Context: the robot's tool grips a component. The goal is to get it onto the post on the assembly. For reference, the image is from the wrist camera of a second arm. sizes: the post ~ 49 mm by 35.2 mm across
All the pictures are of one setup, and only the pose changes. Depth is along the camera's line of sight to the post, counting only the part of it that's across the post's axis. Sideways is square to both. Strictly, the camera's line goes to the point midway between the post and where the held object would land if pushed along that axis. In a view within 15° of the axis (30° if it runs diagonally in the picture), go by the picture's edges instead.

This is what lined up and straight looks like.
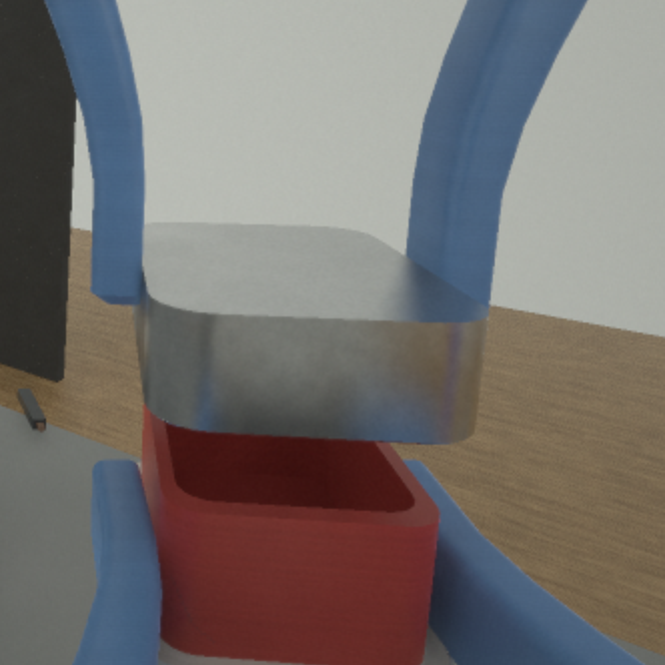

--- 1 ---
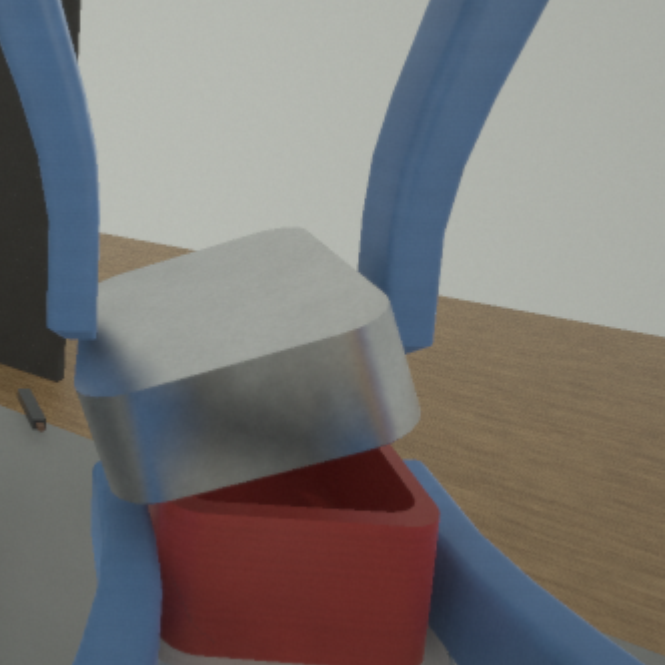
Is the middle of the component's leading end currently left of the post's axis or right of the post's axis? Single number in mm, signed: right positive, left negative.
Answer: -5

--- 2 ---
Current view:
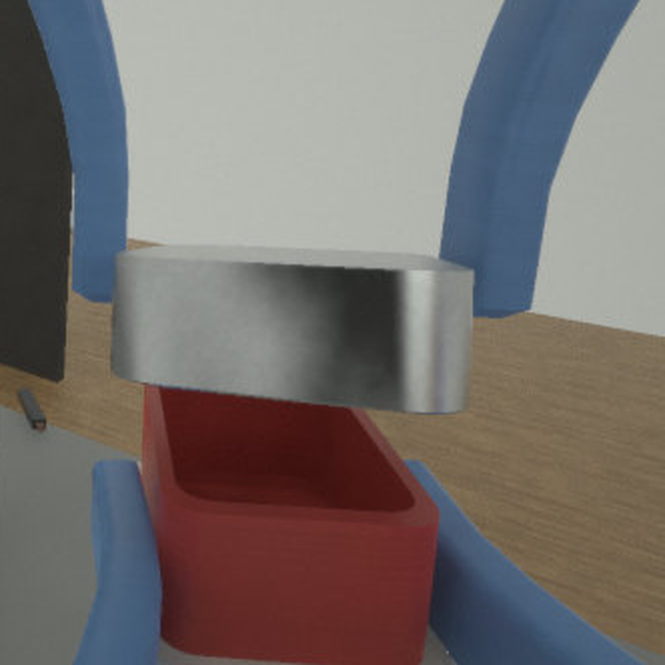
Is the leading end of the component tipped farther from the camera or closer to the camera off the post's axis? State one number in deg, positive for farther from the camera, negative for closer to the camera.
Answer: -11
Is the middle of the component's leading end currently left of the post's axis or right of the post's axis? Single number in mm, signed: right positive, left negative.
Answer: +2
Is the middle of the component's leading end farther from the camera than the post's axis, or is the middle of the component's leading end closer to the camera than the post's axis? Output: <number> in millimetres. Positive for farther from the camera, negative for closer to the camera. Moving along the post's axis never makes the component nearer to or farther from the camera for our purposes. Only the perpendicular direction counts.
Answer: -7

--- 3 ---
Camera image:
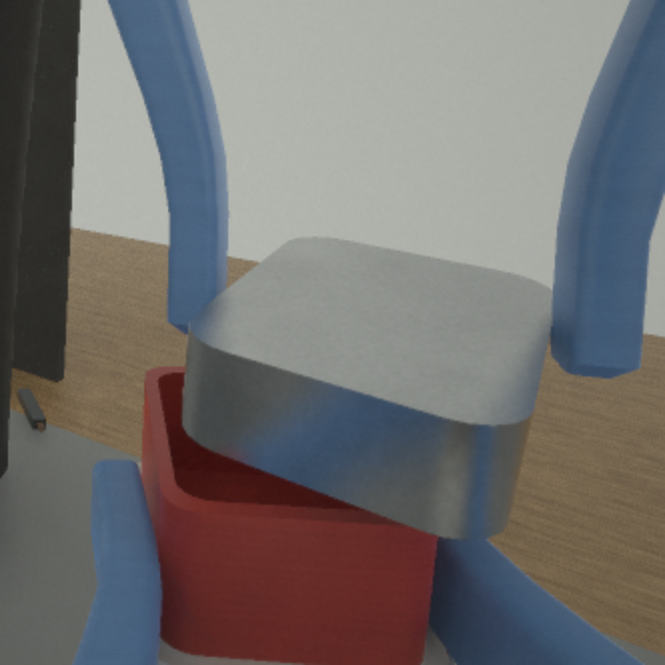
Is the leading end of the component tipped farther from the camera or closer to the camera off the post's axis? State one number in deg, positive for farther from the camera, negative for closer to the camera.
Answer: +6
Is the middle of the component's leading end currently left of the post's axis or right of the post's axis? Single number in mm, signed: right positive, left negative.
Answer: +14

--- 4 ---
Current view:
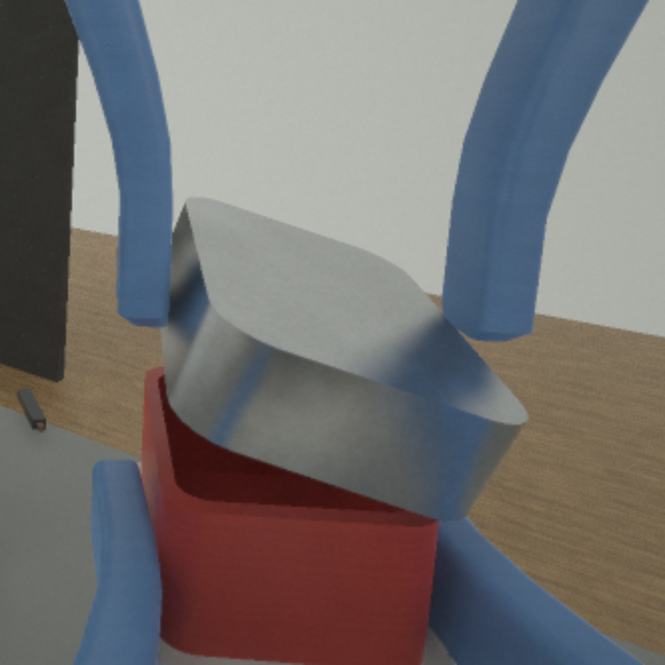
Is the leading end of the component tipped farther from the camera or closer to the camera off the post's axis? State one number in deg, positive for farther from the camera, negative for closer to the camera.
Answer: +4
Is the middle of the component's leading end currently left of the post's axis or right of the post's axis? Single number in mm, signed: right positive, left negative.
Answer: +2
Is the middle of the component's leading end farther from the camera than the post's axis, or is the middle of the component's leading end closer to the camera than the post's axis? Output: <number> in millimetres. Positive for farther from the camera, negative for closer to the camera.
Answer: +1

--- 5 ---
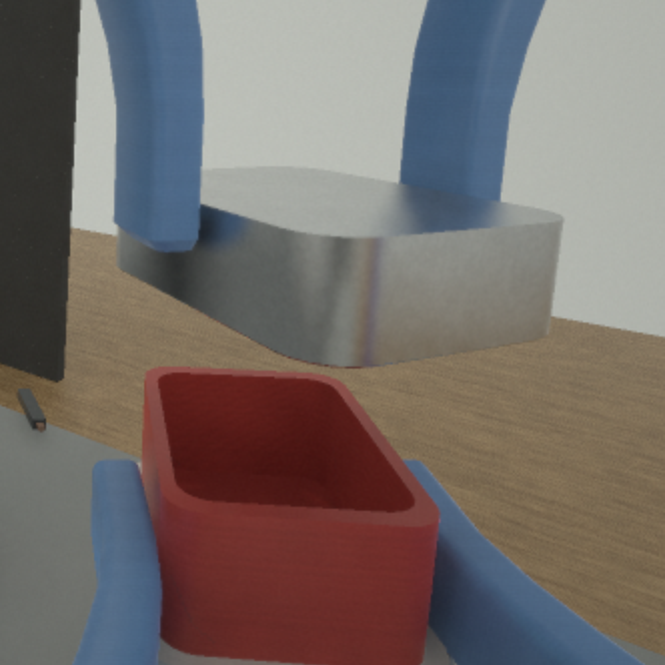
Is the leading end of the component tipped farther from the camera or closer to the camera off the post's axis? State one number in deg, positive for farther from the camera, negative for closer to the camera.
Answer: 0
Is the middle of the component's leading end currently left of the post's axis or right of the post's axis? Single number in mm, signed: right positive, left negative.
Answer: +4

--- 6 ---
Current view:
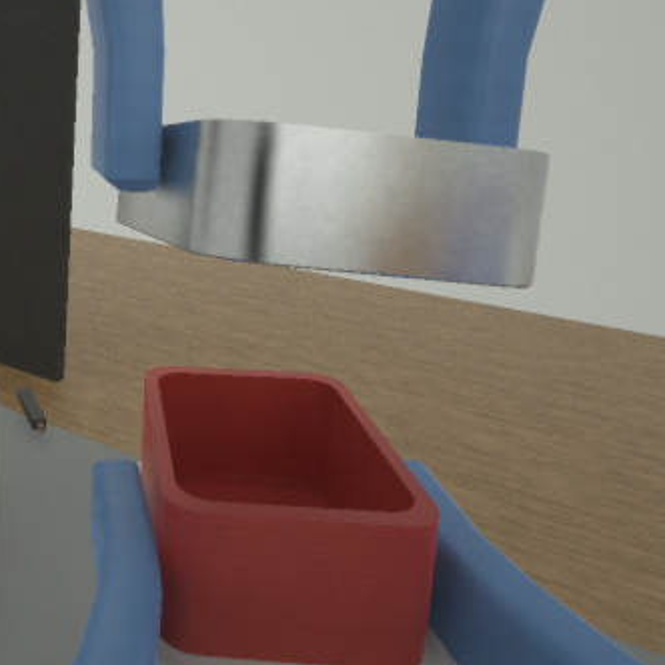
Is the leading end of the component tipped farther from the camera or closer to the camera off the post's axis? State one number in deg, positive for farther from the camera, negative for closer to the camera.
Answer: -8
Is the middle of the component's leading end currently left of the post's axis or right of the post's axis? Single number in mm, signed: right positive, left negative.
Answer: +1
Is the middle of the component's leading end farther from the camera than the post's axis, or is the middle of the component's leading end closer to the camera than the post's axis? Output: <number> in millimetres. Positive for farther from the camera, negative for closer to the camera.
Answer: -6
